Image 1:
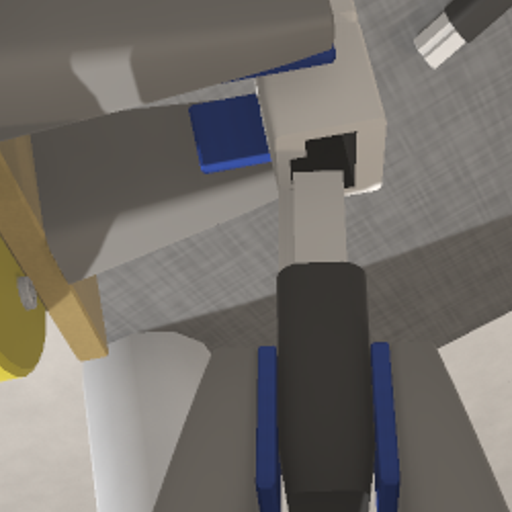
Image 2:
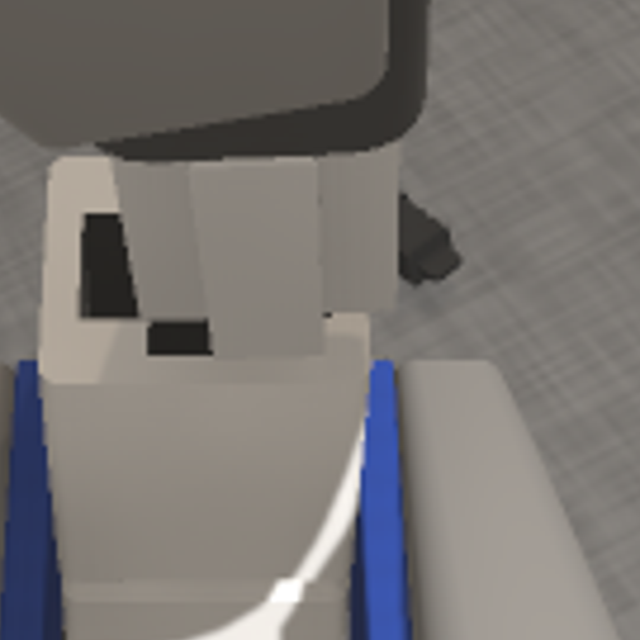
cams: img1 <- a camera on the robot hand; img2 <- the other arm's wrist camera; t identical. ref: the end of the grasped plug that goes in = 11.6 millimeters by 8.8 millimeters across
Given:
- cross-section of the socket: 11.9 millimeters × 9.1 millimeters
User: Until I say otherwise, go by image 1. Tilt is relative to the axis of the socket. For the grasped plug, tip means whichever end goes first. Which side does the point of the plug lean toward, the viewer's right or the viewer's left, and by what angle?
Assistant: The viewer's right, 9°

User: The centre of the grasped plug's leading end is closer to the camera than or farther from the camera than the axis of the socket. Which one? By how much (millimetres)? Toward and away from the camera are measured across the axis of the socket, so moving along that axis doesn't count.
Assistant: farther, 3 mm

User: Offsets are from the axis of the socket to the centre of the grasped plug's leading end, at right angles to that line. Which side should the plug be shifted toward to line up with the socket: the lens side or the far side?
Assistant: the lens side

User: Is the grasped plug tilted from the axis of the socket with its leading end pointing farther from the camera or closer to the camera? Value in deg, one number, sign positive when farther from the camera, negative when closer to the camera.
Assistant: +5

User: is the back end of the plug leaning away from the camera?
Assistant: no

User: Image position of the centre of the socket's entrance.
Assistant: [331, 164]

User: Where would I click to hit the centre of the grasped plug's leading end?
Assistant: [318, 198]

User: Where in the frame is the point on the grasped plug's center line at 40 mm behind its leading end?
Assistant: [327, 465]

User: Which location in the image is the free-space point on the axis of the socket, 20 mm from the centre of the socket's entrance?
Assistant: [362, 291]

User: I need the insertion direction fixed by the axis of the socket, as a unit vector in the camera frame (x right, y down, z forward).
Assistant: [-0.20, -0.93, 0.31]

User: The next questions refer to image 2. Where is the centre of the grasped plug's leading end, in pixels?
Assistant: [267, 257]

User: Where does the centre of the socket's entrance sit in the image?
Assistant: [204, 264]

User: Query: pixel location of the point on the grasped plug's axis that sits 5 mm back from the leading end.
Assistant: [262, 194]

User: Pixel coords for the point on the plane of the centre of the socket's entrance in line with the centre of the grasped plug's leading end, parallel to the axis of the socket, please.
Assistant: [265, 301]

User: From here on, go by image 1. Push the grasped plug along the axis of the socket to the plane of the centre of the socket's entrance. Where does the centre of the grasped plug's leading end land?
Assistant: [314, 180]

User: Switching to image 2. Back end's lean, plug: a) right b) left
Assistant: b

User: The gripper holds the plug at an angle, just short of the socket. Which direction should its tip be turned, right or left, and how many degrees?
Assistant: Left, 4 degrees
